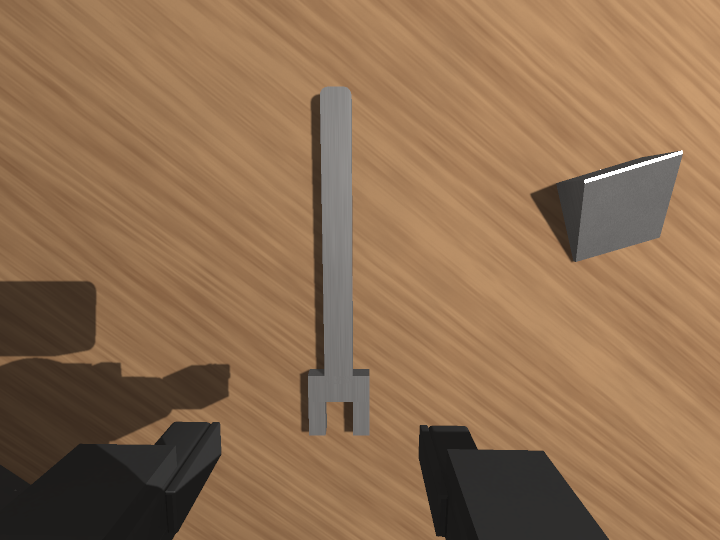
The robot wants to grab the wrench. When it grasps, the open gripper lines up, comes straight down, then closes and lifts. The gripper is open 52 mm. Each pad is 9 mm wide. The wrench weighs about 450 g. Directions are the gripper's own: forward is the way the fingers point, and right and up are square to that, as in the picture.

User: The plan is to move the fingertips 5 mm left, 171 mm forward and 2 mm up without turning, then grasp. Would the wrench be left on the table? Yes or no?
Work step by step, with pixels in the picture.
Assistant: Open fingertips: (300, 292) and (376, 293)
Their height above the table: 4 mm
Way in: clear.
The fingers overlap it by 7 mm from their tips.
Width at the pads: 19 mm
Once gripped, the pads press on it head-on.
Weight: about 450 g
Center of mass: (338, 287), 4 mm horizontally from the middle of where it's gripped
The pads can hold that.
Answer: No
